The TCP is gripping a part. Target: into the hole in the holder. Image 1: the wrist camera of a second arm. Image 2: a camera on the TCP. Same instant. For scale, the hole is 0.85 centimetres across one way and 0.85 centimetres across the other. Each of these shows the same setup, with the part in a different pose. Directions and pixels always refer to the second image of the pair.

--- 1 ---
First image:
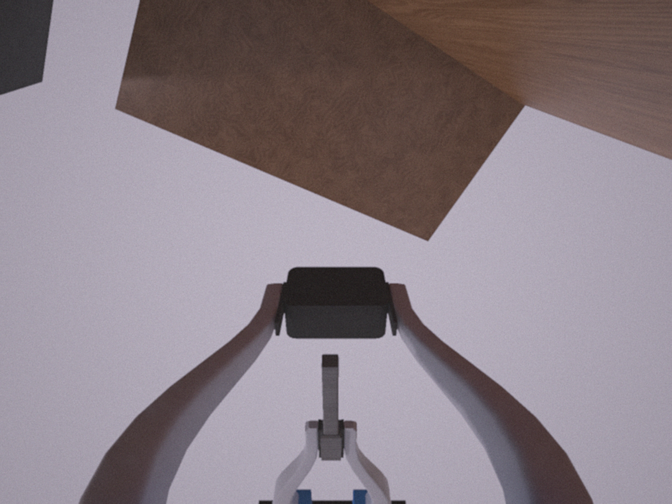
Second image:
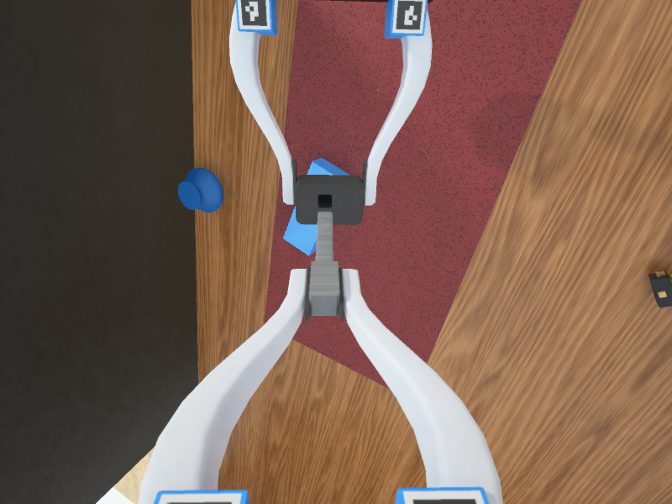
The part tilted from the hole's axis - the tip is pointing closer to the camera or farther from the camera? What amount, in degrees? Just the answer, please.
0 degrees

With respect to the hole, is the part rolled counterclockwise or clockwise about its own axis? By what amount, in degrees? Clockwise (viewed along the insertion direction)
0 degrees

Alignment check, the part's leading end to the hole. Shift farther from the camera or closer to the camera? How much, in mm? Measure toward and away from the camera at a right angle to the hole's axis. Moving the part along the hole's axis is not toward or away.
0 mm
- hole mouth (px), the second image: [325, 201]
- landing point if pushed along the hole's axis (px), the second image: [325, 201]
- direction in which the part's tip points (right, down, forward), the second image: [-0.02, -0.50, 0.86]
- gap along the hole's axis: 24 mm

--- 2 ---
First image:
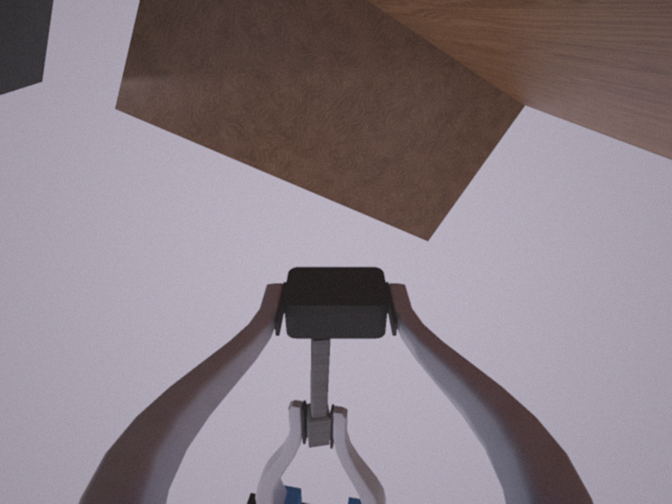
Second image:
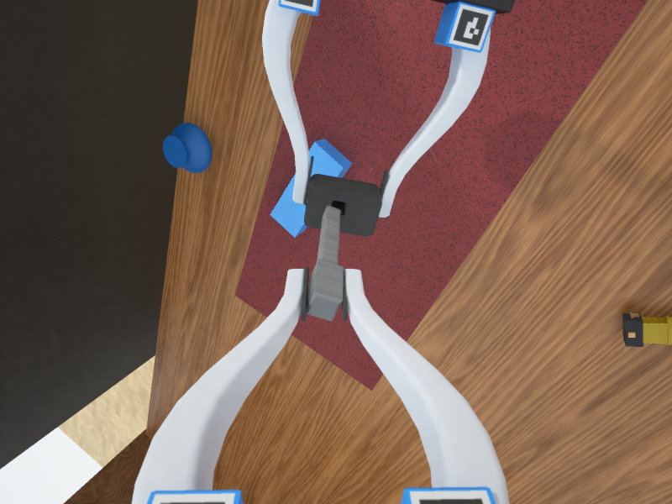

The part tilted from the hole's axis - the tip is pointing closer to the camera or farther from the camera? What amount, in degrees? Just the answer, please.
farther, 2 degrees

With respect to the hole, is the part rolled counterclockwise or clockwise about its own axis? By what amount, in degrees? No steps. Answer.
clockwise, 10 degrees

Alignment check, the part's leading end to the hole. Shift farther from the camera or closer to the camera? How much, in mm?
farther, 1 mm
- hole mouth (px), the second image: [338, 208]
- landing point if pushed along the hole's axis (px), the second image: [331, 207]
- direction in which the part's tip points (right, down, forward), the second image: [0.03, -0.55, 0.83]
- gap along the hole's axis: 7 mm

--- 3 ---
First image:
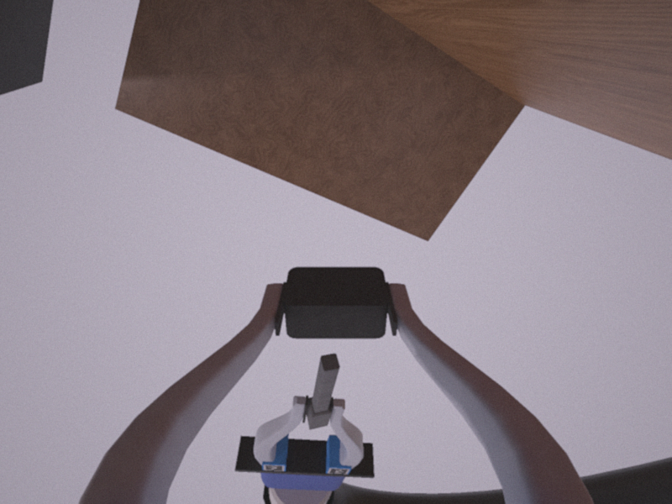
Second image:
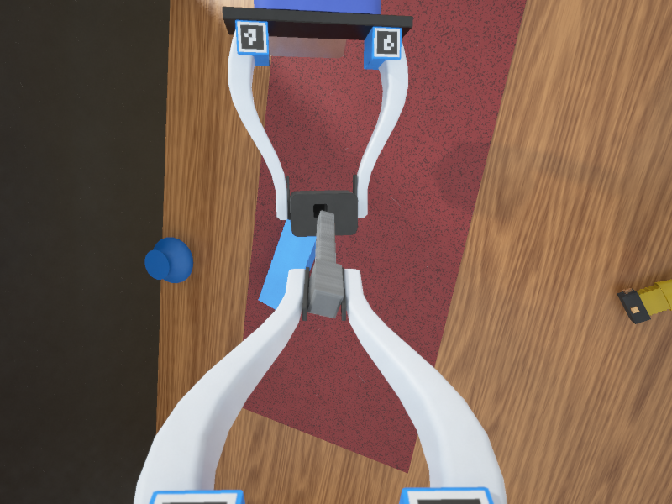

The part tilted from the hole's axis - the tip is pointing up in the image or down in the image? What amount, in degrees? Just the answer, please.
up, 15 degrees

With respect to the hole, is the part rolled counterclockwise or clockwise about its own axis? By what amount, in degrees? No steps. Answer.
clockwise, 16 degrees

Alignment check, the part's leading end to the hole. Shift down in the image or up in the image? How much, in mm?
0 mm
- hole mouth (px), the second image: [320, 211]
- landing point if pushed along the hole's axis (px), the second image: [320, 211]
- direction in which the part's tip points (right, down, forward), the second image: [-0.02, -0.50, 0.86]
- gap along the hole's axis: 25 mm

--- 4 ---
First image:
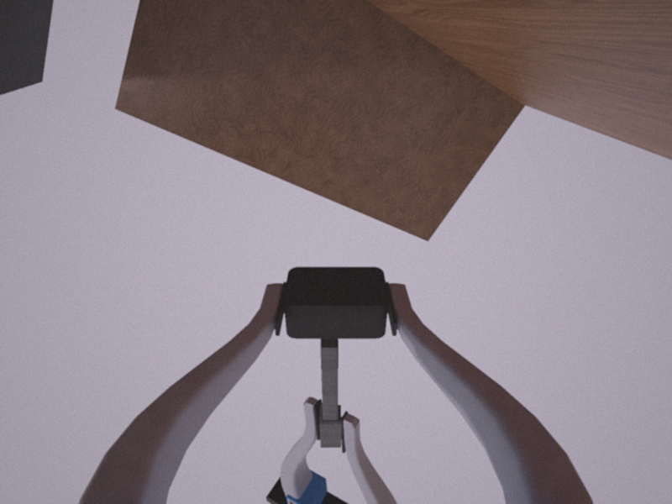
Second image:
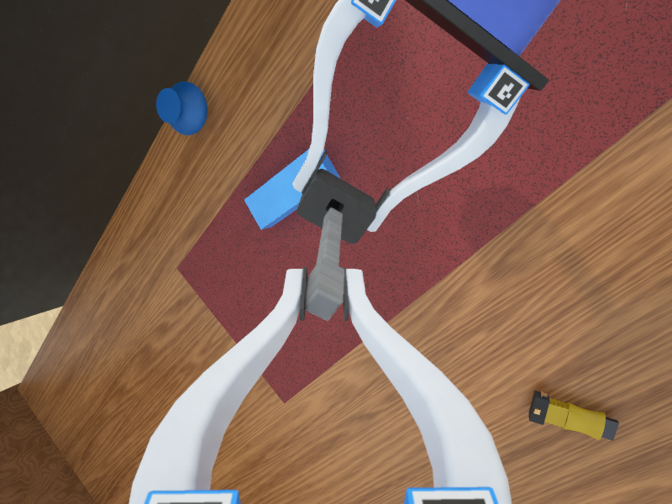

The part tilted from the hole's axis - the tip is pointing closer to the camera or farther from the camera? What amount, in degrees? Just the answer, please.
0 degrees

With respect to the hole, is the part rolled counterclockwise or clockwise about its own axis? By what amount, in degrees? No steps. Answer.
0 degrees

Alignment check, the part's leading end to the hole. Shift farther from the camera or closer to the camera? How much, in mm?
0 mm
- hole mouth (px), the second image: [334, 207]
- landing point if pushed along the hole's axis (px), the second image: [334, 207]
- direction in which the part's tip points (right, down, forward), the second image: [0.05, -0.52, 0.85]
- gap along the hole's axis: 11 mm

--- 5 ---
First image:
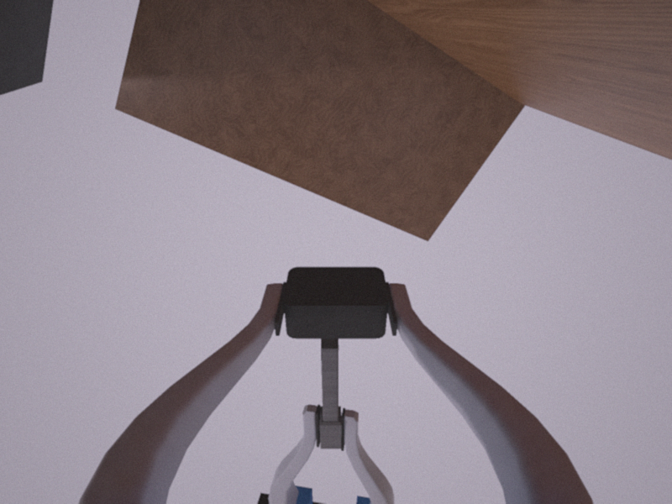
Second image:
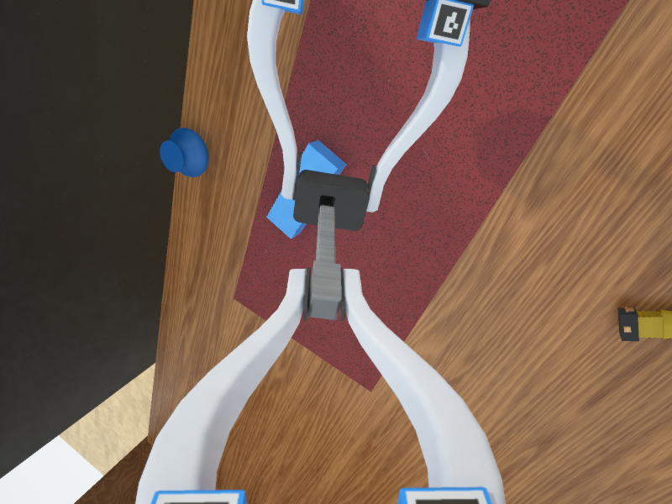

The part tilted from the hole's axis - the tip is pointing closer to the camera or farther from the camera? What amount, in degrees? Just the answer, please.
0 degrees

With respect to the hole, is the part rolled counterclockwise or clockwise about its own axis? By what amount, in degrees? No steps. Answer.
0 degrees

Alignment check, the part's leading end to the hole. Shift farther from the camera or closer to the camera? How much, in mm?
0 mm
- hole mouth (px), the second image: [326, 202]
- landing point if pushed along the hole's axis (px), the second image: [326, 202]
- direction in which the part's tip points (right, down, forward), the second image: [-0.01, -0.56, 0.83]
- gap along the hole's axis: 12 mm
